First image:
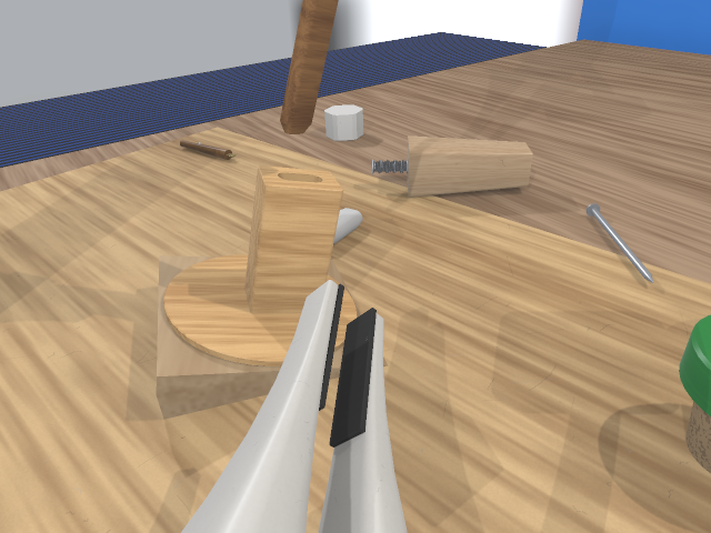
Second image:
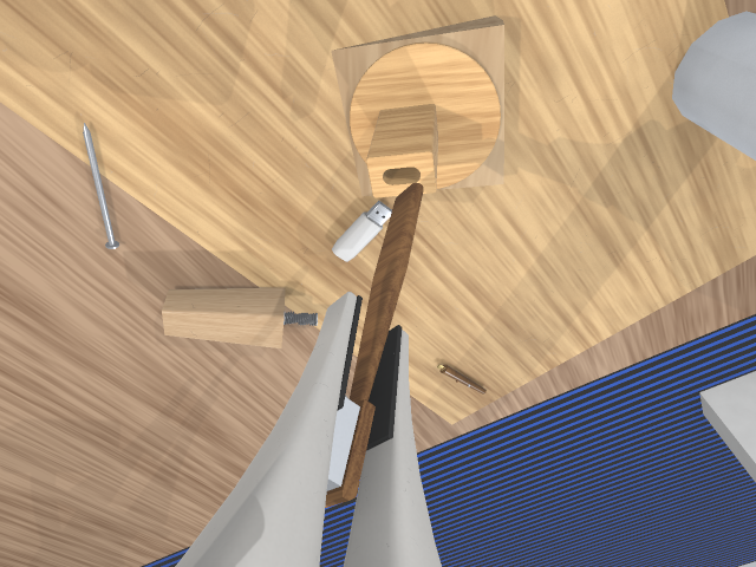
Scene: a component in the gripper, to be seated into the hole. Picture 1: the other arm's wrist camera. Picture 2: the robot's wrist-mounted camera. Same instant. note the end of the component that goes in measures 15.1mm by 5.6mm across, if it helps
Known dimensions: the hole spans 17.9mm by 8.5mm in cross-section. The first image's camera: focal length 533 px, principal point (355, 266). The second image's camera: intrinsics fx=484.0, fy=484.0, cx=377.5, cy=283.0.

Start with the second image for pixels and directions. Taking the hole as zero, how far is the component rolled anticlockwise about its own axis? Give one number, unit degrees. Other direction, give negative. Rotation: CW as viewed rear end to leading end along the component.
37.6
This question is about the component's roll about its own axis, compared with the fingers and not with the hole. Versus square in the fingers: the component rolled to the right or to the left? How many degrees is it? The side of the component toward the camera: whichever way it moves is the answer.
left, 0.1°
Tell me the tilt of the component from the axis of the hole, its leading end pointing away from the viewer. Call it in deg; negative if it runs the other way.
-1.5
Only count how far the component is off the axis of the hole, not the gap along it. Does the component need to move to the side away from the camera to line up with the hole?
Yes
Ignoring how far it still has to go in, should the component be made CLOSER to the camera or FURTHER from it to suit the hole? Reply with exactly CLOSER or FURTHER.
FURTHER
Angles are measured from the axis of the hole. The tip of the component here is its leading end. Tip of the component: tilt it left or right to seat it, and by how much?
Left by 3.7°
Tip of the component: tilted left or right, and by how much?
Right by 3.7°
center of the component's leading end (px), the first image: (293, 132)
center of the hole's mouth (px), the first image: (300, 177)
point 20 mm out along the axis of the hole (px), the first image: (307, 127)
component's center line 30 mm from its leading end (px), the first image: (311, 47)
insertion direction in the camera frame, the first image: [-0.19, 0.87, 0.46]
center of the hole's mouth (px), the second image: (401, 176)
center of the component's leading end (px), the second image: (410, 190)
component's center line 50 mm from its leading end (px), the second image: (392, 263)
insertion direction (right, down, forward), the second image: [0.11, -0.66, 0.75]
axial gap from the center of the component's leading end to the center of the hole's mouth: 18.1 mm
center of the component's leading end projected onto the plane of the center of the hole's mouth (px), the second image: (412, 170)
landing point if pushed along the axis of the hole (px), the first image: (287, 178)
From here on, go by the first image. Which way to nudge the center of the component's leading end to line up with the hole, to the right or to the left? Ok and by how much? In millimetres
right, 4.8 mm
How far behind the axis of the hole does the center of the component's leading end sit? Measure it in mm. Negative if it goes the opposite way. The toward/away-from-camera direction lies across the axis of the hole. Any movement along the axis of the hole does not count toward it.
-3.9
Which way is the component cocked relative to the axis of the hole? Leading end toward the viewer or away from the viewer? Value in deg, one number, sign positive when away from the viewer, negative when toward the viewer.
-1.4
